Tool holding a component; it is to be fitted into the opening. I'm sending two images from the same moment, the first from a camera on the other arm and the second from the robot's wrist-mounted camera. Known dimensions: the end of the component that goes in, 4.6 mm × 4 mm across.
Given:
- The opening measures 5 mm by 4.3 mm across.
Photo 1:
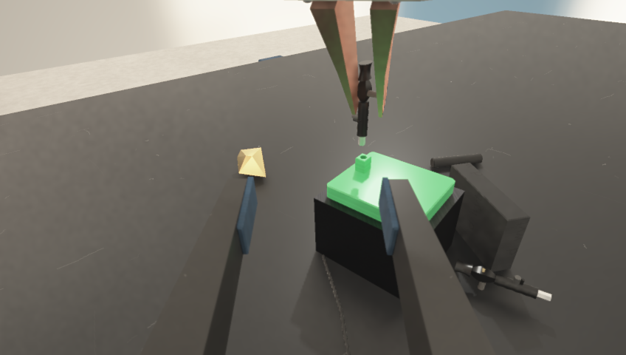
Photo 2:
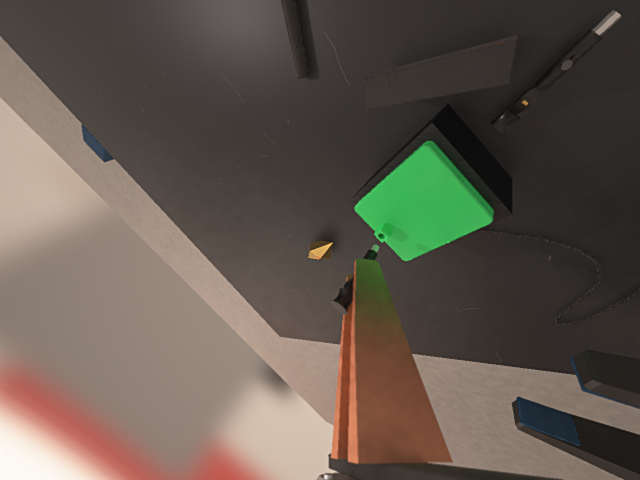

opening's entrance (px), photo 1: [363, 157]
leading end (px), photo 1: [361, 144]
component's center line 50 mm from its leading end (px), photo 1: [365, 67]
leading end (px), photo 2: [376, 247]
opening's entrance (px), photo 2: [381, 236]
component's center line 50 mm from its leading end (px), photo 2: [341, 303]
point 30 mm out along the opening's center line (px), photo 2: [363, 264]
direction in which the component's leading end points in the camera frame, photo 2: [0.50, -0.60, 0.63]
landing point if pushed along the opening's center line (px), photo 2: [381, 238]
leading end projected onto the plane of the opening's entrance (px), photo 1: [360, 157]
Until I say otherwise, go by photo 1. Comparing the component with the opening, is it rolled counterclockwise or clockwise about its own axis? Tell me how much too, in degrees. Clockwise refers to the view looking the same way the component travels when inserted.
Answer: Can't tell exactly from this view: probably between 14.0° clockwise and 21.0° counterclockwise. A closer look or another angle would help.
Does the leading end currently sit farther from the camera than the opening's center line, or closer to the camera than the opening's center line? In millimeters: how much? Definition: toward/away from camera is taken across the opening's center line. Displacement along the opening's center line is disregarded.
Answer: closer, 1 mm
